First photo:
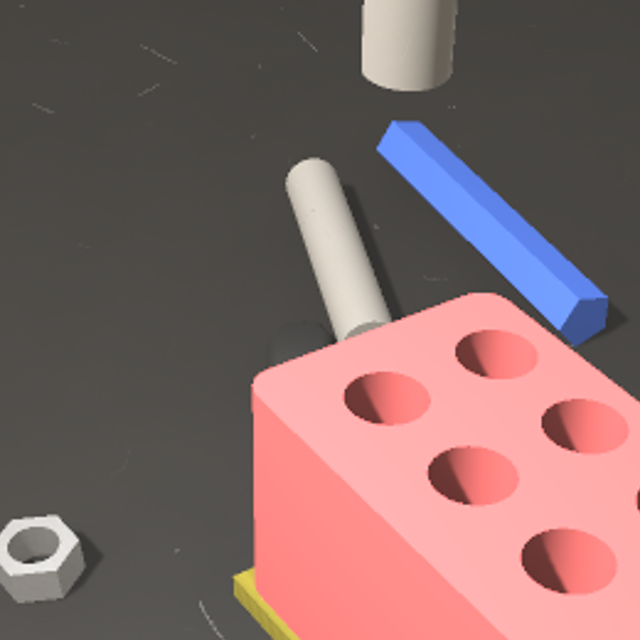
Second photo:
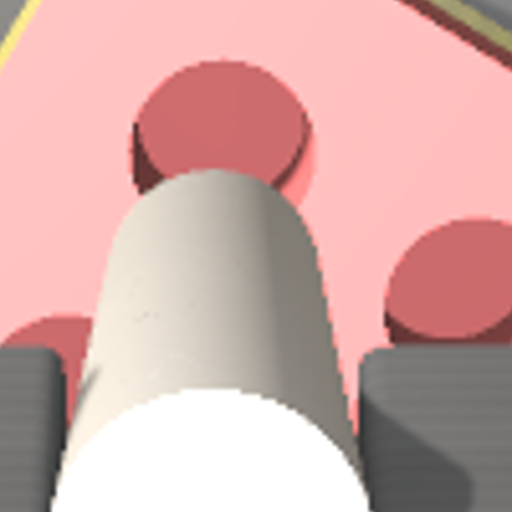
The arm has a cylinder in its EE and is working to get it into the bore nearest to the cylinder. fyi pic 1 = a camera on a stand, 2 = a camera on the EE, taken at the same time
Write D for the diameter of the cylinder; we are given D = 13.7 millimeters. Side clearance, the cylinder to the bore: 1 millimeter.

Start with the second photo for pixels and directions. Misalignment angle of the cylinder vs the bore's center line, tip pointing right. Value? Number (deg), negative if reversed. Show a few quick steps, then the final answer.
Tip at (213, 276)
50 mm back along its center line: (212, 445)
If it were straight, that would be at (214, 445)
The difference has a component of 2.5 px left
At about 20.8 px/mm, that's 2.5 / 20.8 = 0.1 mm
Its back end leans asin(0.1 / 50) = 0° that way
So: 0

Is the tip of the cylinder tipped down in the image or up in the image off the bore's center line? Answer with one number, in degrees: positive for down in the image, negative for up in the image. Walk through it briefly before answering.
Tip at (213, 276)
50 mm back along its center line: (212, 445)
If it were straight, that would be at (214, 445)
The difference has a component of 0.1 px up in the image
At about 20.32 px/mm, that's 0.1 / 20.32 = 0.0 mm
Its back end leans asin(0.0 / 50) = 0° that way
So: 0
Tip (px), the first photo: (406, 69)
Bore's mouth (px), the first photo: (386, 398)
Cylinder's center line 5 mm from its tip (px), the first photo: (408, 37)
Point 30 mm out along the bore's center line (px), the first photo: (396, 253)
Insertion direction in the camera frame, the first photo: [-0.05, 0.71, 0.70]
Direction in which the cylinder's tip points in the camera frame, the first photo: [-0.05, 0.71, 0.70]
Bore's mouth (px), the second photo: (222, 153)
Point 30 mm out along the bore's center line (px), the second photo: (223, 203)
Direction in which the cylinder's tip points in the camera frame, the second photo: [0.00, -0.24, 0.97]
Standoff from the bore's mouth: 62.8 mm
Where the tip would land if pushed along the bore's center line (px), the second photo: (213, 154)
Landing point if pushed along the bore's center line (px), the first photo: (385, 400)
